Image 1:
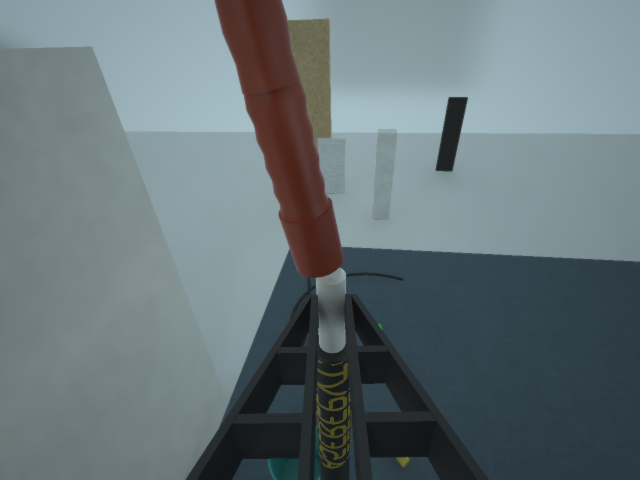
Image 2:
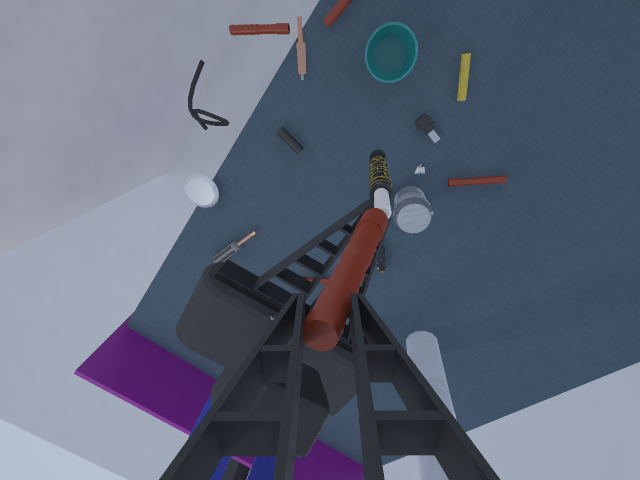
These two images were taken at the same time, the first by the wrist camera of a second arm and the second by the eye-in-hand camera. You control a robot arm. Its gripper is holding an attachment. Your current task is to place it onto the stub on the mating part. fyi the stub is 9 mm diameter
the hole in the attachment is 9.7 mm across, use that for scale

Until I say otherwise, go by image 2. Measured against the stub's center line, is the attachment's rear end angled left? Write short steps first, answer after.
Leading end at [375, 219]
50 mm back along its center line: [351, 269]
If it were straight, that would be at [376, 273]
The difference has a component of 25.3 px left
At about 2.68 px/mm, that's 25.3 / 2.68 = 9.4 mm
Its rear end leans asin(9.4 / 50) = 11° that way, so its leading end points right
Answer: yes
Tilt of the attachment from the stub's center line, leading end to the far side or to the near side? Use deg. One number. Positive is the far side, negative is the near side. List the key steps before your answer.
Leading end at [375, 219]
50 mm back along its center line: [351, 269]
If it were straight, that would be at [376, 273]
The difference has a component of 4.2 px to the near side
At about 2.25 px/mm, that's 4.2 / 2.25 = 1.9 mm
Its rear end leans asin(1.9 / 50) = 2° that way, so its leading end points to the far side
Answer: 2
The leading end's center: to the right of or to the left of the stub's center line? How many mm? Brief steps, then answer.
Leading end at [375, 219], stub at [382, 213]
Gap along the axis ≈ 5.9 mm
Pushed straight on, it lands at [374, 215]
Its miss has a component of 8.0 px left
Scale that way ≈ 1.91 px/mm
Offset = 8.0 / 1.91 = 4.2 mm
Answer: left, 4.2 mm
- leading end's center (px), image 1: [319, 261]
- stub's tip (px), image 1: [330, 271]
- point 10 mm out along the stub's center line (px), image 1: [330, 242]
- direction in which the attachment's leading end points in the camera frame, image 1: [0.19, 0.79, 0.58]
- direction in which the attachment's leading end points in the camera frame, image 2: [0.32, -0.43, 0.84]
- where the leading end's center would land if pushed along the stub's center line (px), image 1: [320, 278]
